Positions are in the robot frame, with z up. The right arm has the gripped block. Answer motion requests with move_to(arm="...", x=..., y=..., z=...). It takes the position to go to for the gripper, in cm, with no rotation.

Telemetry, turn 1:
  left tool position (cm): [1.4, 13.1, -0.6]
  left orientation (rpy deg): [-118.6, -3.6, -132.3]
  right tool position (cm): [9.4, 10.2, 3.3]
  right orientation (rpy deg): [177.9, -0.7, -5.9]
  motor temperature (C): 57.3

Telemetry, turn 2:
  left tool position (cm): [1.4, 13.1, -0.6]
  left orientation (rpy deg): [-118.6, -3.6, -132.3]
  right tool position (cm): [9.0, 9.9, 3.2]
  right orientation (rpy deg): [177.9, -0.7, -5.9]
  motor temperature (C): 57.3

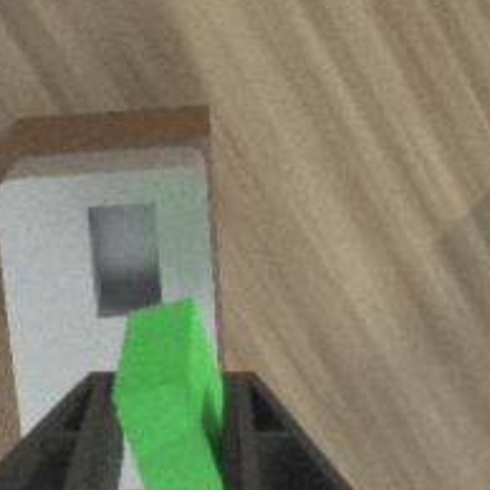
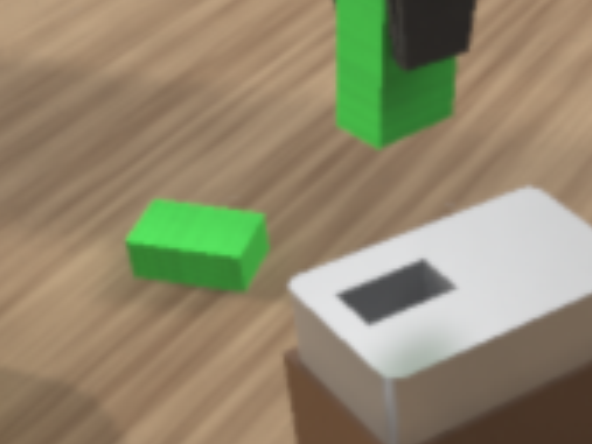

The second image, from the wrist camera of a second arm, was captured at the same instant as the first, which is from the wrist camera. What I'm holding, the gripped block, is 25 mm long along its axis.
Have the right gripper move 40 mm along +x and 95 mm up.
move_to(arm="right", x=13.0, y=9.9, z=12.7)

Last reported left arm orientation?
[-118.6, -3.6, -132.3]
